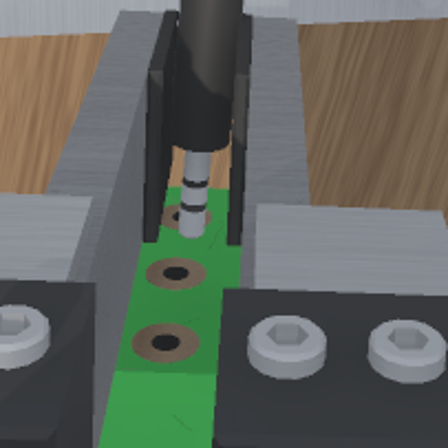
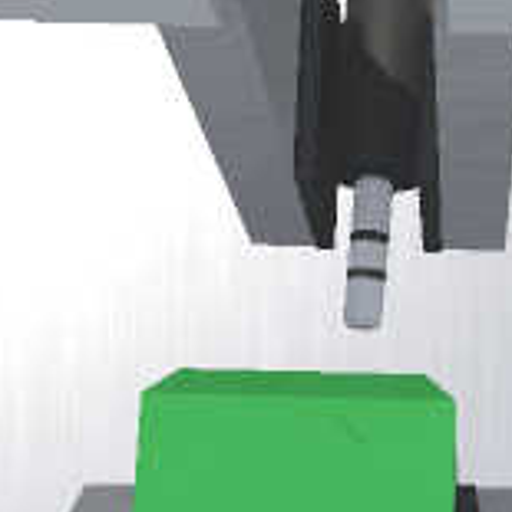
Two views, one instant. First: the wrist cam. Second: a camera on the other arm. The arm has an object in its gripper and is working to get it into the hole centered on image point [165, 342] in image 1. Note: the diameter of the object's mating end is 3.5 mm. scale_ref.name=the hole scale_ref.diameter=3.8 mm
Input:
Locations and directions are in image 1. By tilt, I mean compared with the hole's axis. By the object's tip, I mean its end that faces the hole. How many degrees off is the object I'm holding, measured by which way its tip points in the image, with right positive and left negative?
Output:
-3°
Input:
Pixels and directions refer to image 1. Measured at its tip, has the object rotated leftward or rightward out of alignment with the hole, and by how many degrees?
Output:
Leftward, 3°
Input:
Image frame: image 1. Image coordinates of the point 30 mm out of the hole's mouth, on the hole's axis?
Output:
[173, 121]
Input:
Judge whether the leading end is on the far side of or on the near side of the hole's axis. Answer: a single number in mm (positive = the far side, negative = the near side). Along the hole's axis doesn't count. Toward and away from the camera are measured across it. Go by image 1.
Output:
12.9
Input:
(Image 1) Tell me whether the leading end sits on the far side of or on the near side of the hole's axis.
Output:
far side
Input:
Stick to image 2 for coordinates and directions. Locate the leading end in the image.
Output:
[361, 327]
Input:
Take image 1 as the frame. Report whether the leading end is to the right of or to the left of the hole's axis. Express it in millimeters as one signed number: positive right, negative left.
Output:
2.7
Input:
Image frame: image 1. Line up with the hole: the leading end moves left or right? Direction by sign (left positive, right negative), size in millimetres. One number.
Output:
2.7
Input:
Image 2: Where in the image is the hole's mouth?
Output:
[324, 386]
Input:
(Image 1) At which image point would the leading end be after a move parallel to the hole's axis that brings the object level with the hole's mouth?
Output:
[188, 287]
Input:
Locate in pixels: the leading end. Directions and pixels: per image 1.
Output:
[190, 234]
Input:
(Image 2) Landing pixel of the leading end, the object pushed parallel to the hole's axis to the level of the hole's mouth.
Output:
[358, 415]
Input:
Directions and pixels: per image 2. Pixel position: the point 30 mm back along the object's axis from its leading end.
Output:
[388, 17]
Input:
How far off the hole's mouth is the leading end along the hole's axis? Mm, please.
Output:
8.1 mm
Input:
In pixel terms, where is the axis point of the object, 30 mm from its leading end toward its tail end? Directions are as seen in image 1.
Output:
[209, 25]
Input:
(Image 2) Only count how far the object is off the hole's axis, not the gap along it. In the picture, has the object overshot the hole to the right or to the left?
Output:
It has overshot to the right.
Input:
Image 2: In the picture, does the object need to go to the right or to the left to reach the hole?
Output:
It needs to go to the left.
